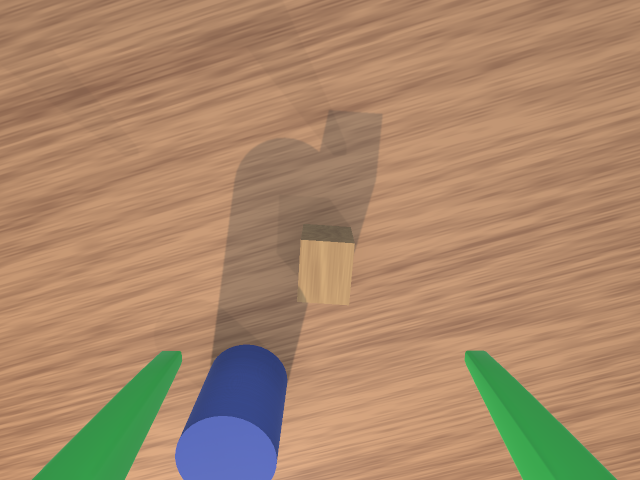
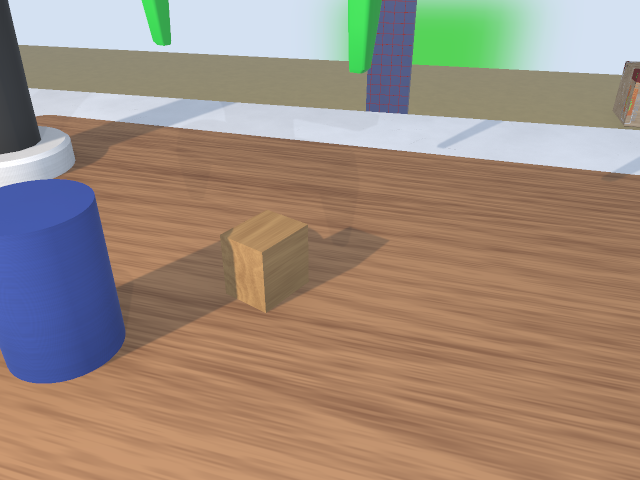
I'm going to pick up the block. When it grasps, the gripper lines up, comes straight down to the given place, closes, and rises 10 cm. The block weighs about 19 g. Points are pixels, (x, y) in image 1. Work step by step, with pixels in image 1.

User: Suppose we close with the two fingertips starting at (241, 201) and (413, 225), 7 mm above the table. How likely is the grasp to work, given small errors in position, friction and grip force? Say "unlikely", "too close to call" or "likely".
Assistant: Way in: clear.
Between the pads: nothing. They close 5 mm to the side of it.
Answer: unlikely
